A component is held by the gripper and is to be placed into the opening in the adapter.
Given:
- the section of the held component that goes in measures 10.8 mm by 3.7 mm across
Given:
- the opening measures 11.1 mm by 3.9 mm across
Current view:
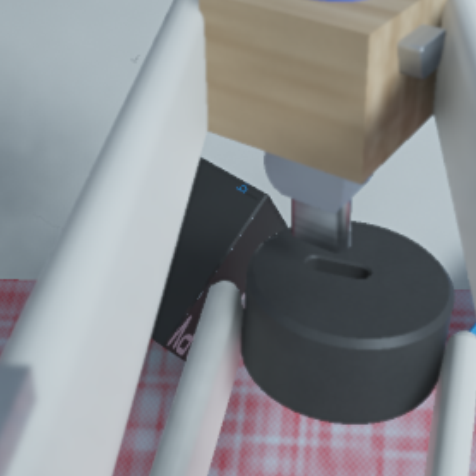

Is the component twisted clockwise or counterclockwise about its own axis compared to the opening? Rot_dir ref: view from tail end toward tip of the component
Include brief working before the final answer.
Across its tip, its midline runs from (294, 230) to (346, 250)
Matched to the opening, that would run from (290, 235) to (350, 244)
So it's rolled about 20° clockwise
Answer: Clockwise
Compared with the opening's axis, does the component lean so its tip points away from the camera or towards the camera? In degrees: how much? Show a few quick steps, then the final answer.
Tip at (319, 240)
30 mm back along its center line: (324, 78)
If it were straight, that would be at (340, 73)
The difference has a component of 5.3 px towards the camera
At about 2.48 px/mm, that's 5.3 / 2.48 = 2.1 mm
Its tail end leans asin(2.1 / 30) = 4° that way, so its tip points away from the camera
Answer: Away, 4°
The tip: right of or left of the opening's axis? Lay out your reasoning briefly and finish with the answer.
Tip at (319, 240), opening at (338, 266)
Gap along the axis ≈ 6.9 mm
Pushed straight in, it lands at (315, 274)
Its miss has a component of 21.2 px left
Scale that way ≈ 5.86 px/mm
Offset = 21.2 / 5.86 = 3.6 mm
Answer: Left
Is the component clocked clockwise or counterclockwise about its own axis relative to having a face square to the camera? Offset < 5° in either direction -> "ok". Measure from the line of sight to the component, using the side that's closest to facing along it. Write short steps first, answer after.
Across its tip, its midline runs from (294, 230) to (346, 250)
Square to the camera, that would run from (289, 239) to (350, 240)
So it's rolled about 30° clockwise
Answer: Clockwise
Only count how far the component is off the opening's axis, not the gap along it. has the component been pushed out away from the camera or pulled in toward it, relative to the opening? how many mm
pulled in toward the camera, 3.1 mm
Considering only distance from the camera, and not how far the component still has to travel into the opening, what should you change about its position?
Move it farther from the camera
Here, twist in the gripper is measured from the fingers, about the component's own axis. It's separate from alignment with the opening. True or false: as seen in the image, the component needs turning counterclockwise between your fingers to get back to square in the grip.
True
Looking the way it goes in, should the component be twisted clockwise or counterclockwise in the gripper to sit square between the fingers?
It should be twisted counterclockwise in the gripper.
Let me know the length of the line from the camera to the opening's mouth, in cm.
15.0 cm
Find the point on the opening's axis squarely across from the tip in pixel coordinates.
(342, 233)
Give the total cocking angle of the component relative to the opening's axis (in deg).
6°
